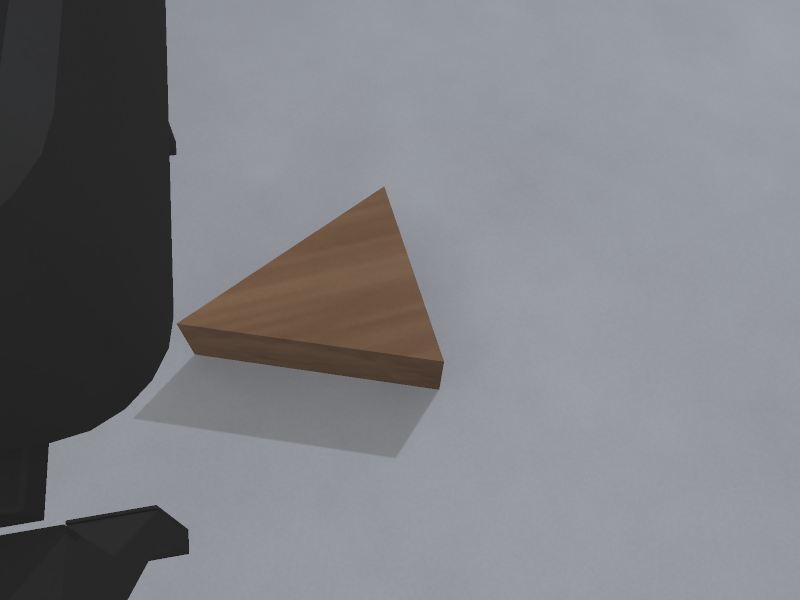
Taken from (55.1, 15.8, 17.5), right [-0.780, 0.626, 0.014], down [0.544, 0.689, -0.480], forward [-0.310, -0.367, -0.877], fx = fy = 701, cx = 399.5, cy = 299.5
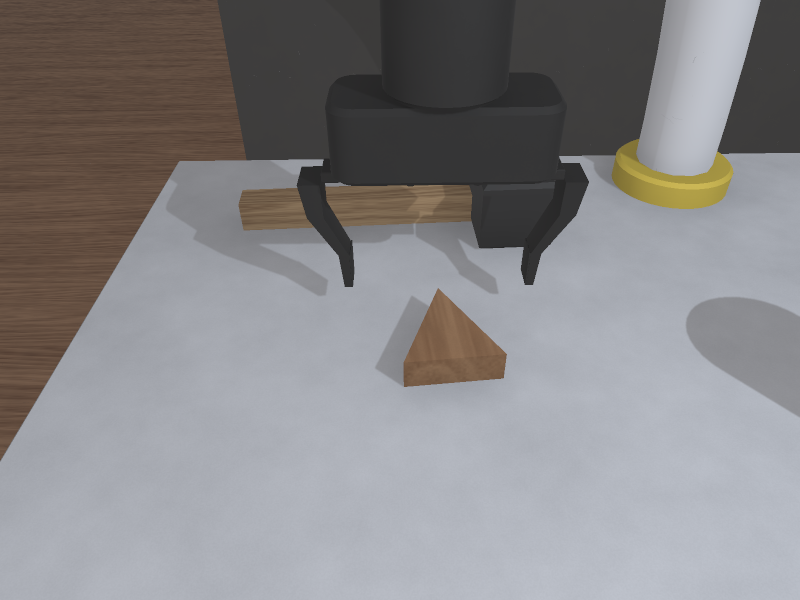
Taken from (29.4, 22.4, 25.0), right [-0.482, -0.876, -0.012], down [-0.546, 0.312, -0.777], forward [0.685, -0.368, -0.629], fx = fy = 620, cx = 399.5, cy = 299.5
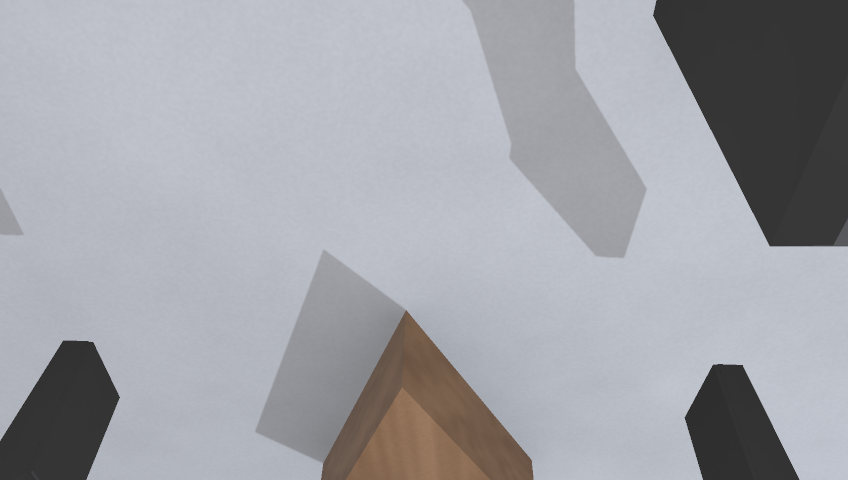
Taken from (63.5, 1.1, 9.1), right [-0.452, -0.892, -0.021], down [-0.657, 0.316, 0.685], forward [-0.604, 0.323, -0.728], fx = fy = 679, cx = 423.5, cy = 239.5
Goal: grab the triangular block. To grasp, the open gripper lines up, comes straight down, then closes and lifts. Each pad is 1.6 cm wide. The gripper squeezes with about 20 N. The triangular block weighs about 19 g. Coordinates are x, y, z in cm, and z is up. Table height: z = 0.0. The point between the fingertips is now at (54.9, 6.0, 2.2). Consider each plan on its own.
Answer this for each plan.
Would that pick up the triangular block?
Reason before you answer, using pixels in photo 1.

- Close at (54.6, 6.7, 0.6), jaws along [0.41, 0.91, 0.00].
Open fingertips: (170, 205) and (217, 561)
Their height above the table: 0.6 cm
Way in: clear.
The fingers overlap it by 1.3 cm from their tips.
Width at the pads: 0.5 cm
Once gripped, the pads press on it about 25° from head-on.
Weight: about 19 g
Center of mass: (338, 303), 3.7 cm horizontally from the middle of where it's gripped
The pads can hold that.
Answer: Yes

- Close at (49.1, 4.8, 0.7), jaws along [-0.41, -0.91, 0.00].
Open fingertips: (288, 82) and (357, 360)
Their height above the table: 0.7 cm
Way in: a finger hits the triangular block at (386, 334).
Answer: No

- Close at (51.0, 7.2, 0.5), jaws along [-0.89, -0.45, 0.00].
Open fingertips: (214, 467) and (392, 167)
Their height above the table: 0.5 cm
Way in: clear.
The fingers overlap it by 1.3 cm from their tips.
Width at the pads: 5.5 cm
Once gripped, the pads press on it about 10° from head-on.
Weight: about 19 g
Center of mass: (338, 303), 0.9 cm horizontally from the middle of where it's gripped
The pads can hold that.
Answer: Yes

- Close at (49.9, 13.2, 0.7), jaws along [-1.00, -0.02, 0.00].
Open fingertips: (323, 581) and (627, 320)
Their height above the table: 0.7 cm
Way in: clear.
Between the pads: nothing. They close 1.1 cm to the side of it.
Answer: No

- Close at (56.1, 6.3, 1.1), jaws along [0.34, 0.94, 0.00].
Open fingertips: (97, 214) and (160, 578)
Their height above the table: 1.1 cm
Way in: clear.
Between the pads: nothing. They close 0.8 cm to the side of it.
Answer: No
